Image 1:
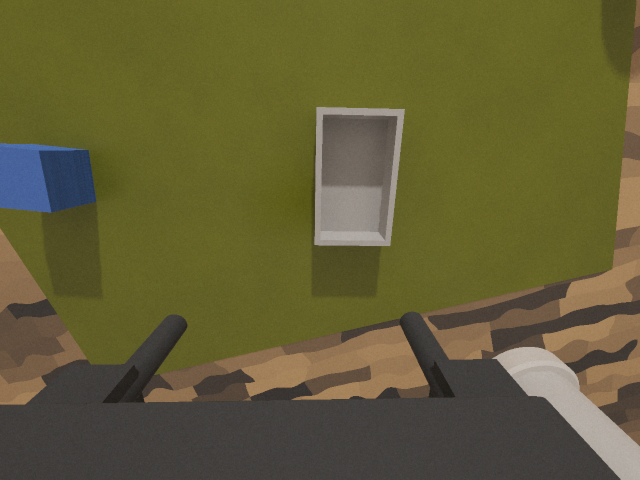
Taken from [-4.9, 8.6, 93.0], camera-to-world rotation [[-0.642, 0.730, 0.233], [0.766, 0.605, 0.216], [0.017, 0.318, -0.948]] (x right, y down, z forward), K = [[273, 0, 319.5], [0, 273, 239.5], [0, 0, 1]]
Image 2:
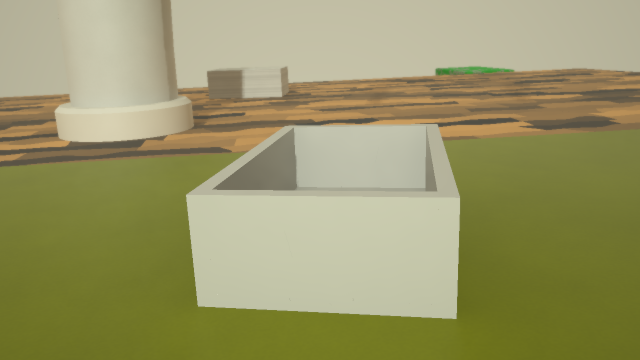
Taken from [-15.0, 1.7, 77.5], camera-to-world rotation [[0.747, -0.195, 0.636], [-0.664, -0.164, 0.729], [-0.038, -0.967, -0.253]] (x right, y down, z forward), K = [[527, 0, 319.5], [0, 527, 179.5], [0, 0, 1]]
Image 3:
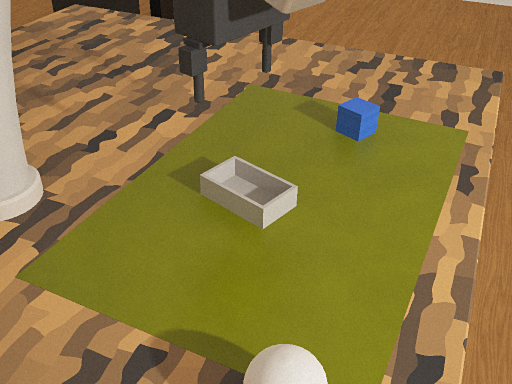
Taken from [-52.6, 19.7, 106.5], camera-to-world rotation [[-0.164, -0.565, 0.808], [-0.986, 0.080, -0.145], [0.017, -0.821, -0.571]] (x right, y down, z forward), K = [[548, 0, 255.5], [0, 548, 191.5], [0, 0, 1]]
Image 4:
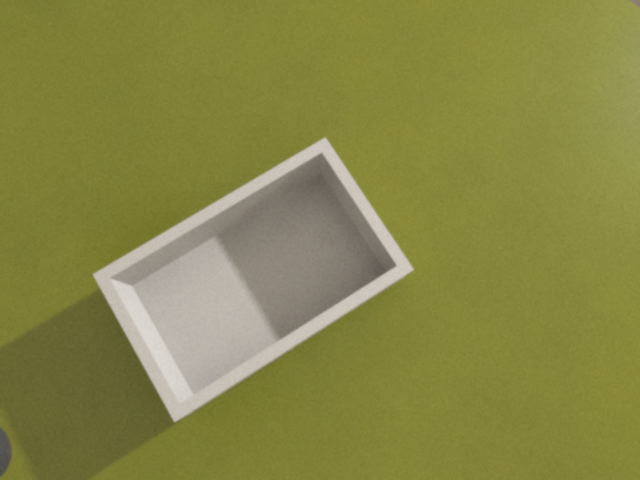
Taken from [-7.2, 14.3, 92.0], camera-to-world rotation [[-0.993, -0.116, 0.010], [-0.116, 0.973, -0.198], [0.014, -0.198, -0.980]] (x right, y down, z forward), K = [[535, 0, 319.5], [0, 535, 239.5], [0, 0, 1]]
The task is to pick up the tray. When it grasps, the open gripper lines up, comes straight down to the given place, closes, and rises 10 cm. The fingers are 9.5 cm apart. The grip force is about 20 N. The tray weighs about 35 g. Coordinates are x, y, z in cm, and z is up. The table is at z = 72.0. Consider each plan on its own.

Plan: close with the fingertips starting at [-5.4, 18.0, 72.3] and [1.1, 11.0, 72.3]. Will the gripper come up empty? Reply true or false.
false

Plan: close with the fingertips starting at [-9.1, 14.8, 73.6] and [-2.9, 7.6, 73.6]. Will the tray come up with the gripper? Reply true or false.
true

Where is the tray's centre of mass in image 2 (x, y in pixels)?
[346, 204]

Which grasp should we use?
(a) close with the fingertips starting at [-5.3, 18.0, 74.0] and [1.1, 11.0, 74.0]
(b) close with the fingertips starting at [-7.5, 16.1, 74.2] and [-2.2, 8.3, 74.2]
(a)

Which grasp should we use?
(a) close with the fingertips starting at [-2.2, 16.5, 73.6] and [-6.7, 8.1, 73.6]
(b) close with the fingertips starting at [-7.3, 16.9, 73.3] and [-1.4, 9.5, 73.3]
(b)

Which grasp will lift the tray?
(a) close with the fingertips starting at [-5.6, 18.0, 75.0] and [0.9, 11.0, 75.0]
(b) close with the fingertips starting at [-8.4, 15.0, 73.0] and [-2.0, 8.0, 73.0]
(b)

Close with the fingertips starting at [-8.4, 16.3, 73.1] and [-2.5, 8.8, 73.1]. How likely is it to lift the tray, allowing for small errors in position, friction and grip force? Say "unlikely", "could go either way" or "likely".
could go either way

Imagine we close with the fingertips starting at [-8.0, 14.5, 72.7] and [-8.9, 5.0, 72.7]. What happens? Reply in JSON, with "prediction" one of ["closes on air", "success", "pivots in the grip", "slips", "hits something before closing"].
{"prediction": "slips"}

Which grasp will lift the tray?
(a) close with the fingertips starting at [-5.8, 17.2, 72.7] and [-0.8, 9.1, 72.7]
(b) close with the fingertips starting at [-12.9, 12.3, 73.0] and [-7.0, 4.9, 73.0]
(a)
